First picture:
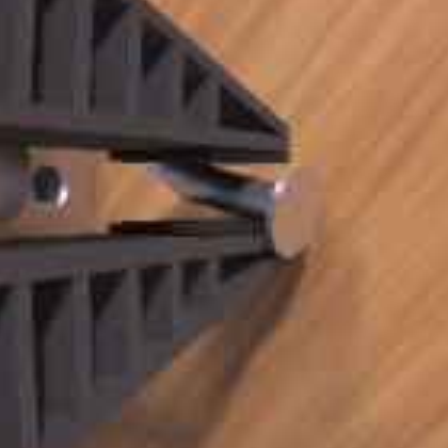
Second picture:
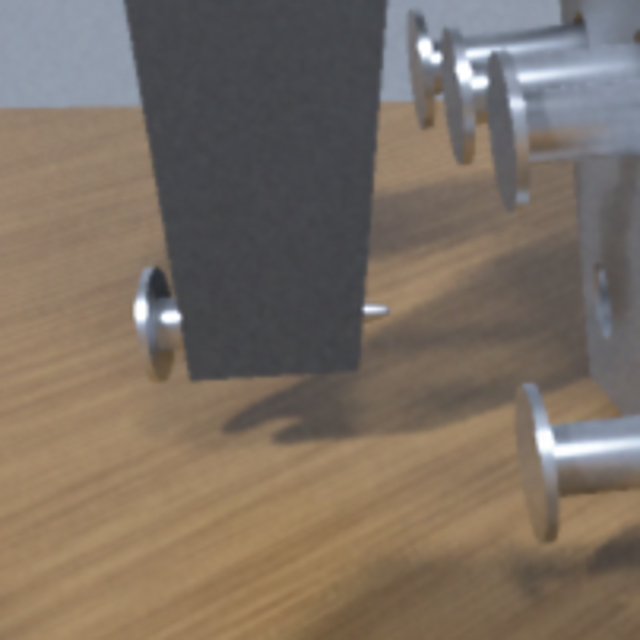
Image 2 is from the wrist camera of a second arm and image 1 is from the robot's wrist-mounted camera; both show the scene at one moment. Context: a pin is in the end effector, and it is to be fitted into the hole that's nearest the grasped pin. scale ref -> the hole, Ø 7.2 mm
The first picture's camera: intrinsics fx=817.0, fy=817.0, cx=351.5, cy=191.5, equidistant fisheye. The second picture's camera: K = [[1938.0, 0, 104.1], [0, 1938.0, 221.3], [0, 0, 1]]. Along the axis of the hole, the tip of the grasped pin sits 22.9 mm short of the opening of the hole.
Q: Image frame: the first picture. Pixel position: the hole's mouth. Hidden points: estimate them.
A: (49, 186)
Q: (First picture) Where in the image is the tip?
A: (149, 169)
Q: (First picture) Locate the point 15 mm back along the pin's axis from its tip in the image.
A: (230, 192)
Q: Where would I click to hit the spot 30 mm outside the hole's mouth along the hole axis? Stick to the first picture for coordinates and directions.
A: (194, 185)
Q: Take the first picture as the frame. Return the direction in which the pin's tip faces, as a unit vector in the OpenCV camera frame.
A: [-0.88, -0.23, 0.41]
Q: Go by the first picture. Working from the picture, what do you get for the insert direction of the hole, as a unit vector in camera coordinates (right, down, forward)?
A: [-0.91, 0.00, 0.41]
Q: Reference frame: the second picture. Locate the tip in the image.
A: (389, 311)
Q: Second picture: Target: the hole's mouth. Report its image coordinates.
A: (601, 299)
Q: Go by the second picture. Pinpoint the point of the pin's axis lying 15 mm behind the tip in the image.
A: (251, 319)
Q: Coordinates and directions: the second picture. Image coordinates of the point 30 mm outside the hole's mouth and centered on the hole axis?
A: (322, 330)
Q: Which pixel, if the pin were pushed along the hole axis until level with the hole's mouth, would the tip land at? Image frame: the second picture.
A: (605, 287)
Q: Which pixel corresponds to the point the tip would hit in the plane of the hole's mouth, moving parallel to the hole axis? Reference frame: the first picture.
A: (42, 171)
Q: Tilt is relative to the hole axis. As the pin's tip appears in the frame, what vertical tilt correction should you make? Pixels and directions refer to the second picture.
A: Tip tilted up
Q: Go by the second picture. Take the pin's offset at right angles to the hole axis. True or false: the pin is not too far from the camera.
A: True
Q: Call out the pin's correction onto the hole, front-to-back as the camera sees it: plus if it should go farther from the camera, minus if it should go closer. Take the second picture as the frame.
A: +3 mm
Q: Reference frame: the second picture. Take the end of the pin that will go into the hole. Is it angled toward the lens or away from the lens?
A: Toward the lens
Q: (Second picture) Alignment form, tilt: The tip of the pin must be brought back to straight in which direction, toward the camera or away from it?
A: The tip must be brought back 12.6° away from the camera.
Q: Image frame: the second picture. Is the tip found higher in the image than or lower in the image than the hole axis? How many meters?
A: higher, 0.001 m
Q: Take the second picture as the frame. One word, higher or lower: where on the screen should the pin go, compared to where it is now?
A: lower
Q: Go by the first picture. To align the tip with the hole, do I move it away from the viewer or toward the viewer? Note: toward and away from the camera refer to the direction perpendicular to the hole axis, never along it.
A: away
